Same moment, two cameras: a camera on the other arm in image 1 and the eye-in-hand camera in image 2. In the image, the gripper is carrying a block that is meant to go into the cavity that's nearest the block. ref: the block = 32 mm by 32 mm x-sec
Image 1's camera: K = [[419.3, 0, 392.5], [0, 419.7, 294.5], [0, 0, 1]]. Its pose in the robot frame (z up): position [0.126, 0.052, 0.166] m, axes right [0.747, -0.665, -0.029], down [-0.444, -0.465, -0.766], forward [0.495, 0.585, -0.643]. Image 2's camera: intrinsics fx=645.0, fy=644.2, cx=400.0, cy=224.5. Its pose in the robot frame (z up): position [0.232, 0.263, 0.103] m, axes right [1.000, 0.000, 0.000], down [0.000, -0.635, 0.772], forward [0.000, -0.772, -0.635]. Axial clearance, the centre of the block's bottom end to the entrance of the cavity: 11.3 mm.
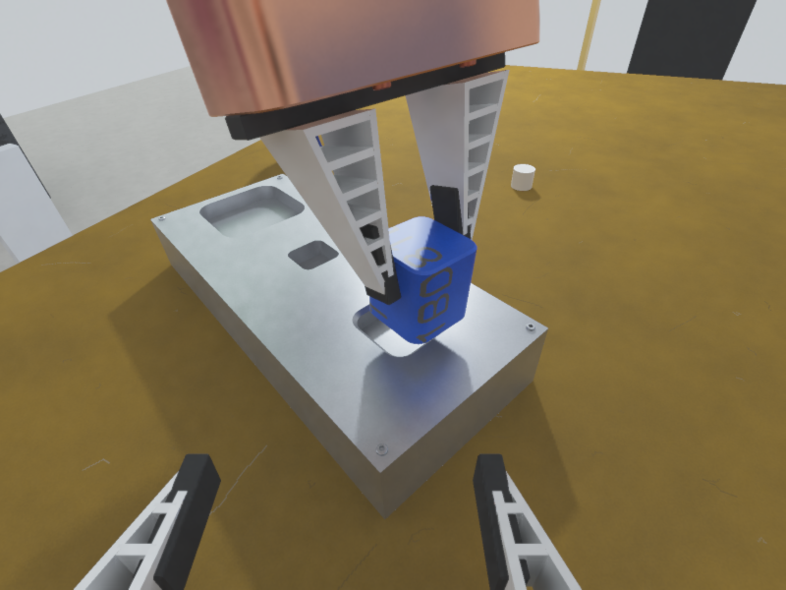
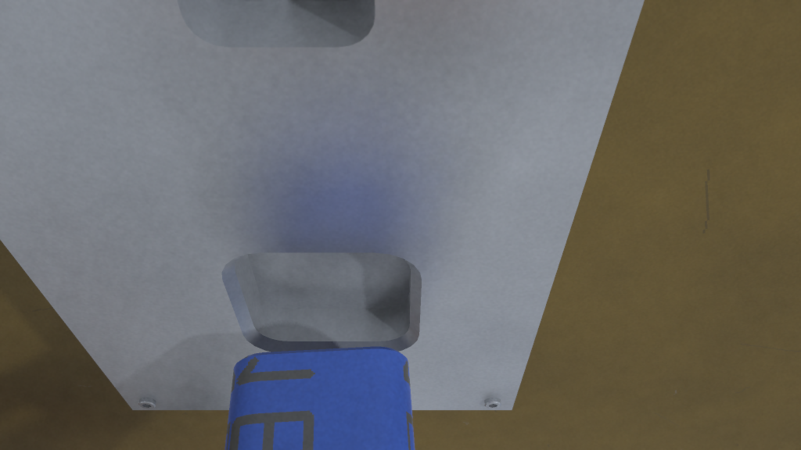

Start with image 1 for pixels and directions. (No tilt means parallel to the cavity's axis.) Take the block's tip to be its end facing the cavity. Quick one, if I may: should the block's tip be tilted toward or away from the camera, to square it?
Away
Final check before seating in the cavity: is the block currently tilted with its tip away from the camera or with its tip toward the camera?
It is tilted with its tip 1.5° toward the camera.
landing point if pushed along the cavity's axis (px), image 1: [416, 331]
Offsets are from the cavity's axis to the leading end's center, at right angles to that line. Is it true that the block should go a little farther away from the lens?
Yes
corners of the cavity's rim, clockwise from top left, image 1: [350, 318], [403, 287], [453, 320], [399, 358]
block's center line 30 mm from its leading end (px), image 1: [422, 251]
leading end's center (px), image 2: [326, 385]
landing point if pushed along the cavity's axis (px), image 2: [330, 334]
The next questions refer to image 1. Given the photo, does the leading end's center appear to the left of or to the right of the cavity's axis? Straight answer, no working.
right
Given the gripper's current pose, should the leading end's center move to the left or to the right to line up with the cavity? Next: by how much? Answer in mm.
left, 6.8 mm
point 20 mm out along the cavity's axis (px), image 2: [318, 405]
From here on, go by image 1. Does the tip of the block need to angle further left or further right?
Further right
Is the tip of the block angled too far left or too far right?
Too far left
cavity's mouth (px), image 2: [326, 309]
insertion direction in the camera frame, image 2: [0.00, -0.77, 0.64]
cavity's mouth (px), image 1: [401, 319]
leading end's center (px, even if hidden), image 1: [417, 312]
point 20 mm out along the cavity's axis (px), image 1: [400, 284]
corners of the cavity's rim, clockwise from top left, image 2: [226, 259], [411, 259], [409, 349], [257, 349]
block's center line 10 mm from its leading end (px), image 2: [326, 435]
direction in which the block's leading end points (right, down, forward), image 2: [-0.06, -0.78, 0.62]
